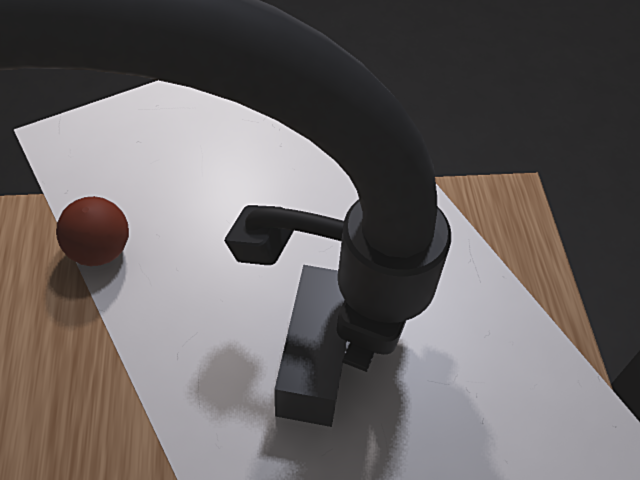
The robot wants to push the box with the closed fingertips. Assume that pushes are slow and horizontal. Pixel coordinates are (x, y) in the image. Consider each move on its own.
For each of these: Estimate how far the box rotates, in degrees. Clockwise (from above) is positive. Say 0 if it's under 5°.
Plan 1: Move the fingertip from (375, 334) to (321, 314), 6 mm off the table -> -27
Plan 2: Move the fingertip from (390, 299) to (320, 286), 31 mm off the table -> -35
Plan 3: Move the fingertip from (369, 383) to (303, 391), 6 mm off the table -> 24
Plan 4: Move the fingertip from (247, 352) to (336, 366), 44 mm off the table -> -43
